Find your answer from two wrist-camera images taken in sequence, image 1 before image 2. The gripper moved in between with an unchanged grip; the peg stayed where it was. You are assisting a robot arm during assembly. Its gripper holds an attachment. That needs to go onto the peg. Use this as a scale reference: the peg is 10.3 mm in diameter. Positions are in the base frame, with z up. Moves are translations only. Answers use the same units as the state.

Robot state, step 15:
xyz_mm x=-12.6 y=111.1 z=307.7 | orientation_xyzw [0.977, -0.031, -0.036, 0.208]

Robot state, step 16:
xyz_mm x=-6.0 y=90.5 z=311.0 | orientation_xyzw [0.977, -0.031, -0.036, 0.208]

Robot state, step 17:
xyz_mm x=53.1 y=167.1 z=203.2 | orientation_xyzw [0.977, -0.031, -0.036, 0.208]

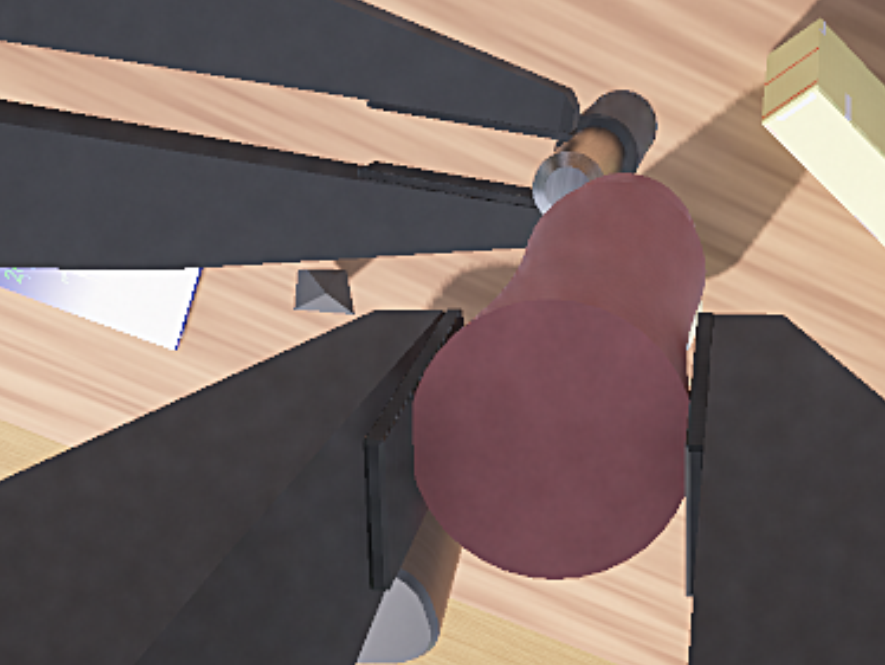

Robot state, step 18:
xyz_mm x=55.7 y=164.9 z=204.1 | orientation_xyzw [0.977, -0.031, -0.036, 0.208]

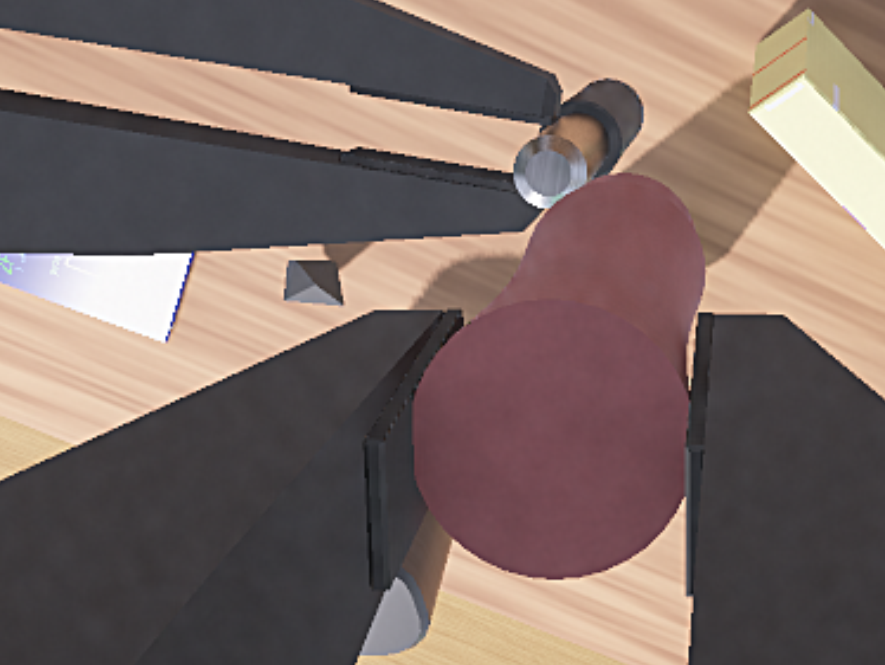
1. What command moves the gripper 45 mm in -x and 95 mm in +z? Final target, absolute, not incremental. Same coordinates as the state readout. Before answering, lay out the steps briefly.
Now at x=55.7 y=164.9 z=204.1
Move by x=-45.0 y=0.0 z=95.0
x: 55.7 - 45.0 = 10.7
y: 164.9 + 0.0 = 164.9
z: 204.1 + 95.0 = 299.1
=> x=10.7 y=164.9 z=299.1
